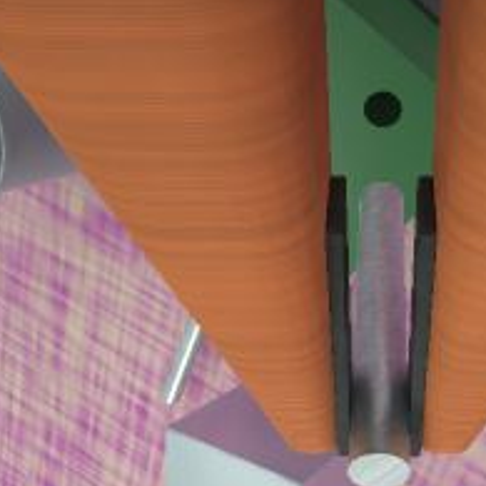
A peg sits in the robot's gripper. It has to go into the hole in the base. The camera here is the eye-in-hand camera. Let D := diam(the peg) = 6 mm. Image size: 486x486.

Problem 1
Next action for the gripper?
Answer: It's lined up and straight, so guide it straight in.
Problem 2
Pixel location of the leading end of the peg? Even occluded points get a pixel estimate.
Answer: (381, 200)
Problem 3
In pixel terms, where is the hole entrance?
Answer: (382, 109)
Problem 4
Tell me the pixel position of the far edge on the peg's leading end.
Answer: (381, 218)
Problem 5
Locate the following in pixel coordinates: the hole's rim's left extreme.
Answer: (363, 109)
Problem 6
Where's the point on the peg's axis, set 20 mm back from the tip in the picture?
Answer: (380, 298)
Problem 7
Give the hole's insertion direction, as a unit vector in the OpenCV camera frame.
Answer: [0.01, -0.73, 0.68]
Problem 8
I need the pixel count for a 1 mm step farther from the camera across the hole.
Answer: 5.9
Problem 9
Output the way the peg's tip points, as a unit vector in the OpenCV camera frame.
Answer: [0.00, -0.74, 0.68]
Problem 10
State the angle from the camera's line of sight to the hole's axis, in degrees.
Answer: 27
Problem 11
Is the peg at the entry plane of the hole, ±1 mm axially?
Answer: No
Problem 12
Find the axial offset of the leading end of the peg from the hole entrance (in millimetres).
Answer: 26
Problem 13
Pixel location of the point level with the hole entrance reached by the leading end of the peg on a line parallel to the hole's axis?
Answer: (382, 108)
